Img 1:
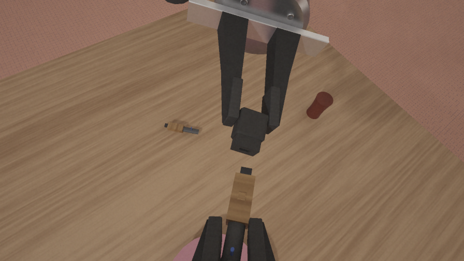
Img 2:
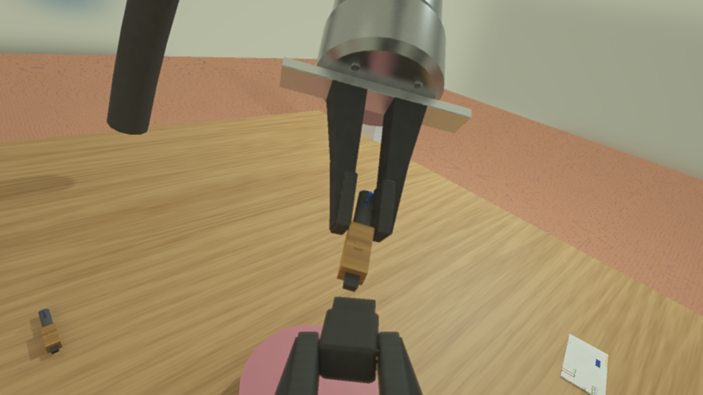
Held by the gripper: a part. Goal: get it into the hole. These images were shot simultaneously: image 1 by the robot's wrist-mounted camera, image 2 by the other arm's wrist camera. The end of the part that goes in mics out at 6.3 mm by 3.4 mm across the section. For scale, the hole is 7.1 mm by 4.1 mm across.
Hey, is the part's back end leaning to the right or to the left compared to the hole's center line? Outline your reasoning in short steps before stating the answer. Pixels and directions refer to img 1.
Tip at (246, 168)
30 mm back along its center line: (237, 221)
If it were straight, that would be at (234, 224)
The difference has a component of 1.7 px to the right
At about 2.0 px/mm, that's 1.7 / 2.0 = 0.8 mm
Its back end leans asin(0.8 / 30) = 2° that way, so its tip points to the left
Final answer: right
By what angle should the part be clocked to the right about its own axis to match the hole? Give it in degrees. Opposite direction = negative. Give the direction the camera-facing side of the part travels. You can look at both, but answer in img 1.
16
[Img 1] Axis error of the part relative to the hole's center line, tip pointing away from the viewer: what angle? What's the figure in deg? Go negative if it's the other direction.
16
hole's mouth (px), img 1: (244, 150)
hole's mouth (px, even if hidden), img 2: (354, 310)
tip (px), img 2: (349, 288)
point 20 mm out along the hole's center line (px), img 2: (359, 276)
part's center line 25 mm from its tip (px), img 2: (358, 241)
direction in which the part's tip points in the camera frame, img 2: [-0.16, 0.64, -0.75]
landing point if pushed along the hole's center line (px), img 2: (346, 307)
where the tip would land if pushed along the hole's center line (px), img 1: (250, 151)
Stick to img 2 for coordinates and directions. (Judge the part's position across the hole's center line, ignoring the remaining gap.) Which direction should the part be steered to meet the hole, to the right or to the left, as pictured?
It should be steered to the right.
